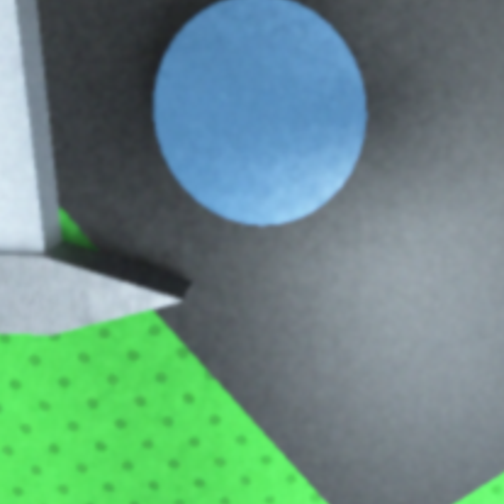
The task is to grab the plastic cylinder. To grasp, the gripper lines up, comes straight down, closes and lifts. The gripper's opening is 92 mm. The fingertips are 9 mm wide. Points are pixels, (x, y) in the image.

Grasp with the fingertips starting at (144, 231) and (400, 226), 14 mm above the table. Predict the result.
A finger catches its edge, and pushes it aside.
